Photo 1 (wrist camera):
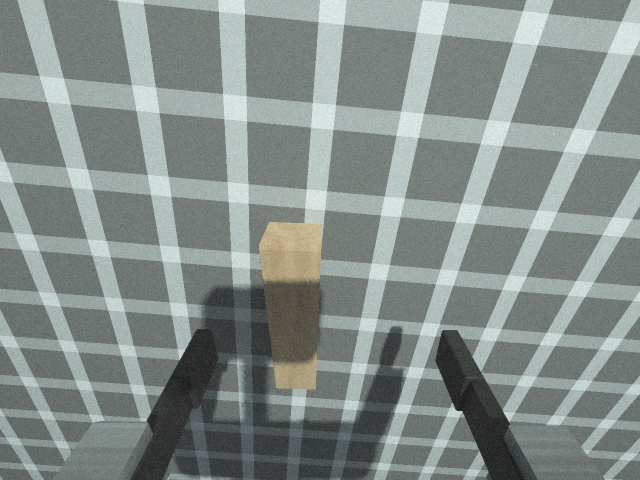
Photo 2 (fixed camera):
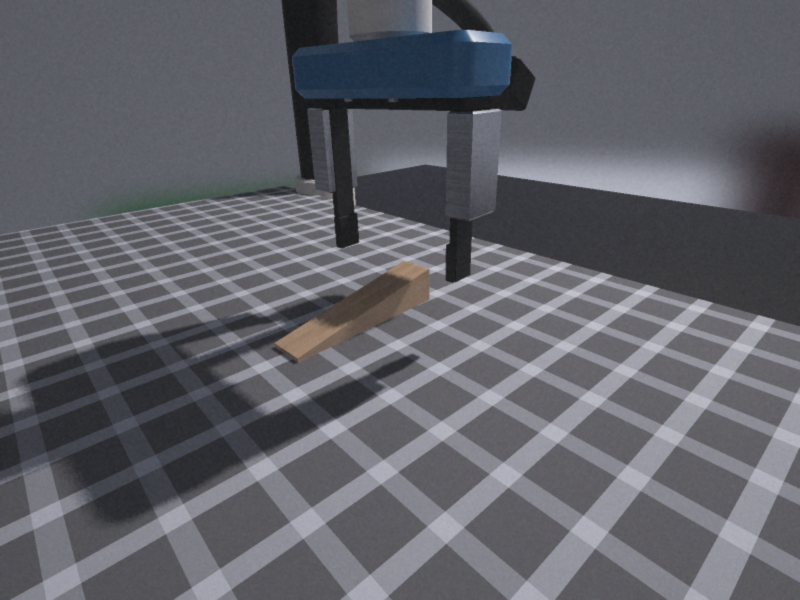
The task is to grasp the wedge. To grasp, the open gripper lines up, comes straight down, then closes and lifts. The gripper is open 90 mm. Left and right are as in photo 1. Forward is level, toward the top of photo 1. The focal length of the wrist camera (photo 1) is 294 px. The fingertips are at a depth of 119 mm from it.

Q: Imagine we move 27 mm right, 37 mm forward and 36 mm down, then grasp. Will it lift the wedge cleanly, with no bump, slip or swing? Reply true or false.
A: false

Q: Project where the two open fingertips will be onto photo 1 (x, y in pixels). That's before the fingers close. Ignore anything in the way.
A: (286, 225) and (484, 225)

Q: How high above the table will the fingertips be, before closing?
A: 6 mm
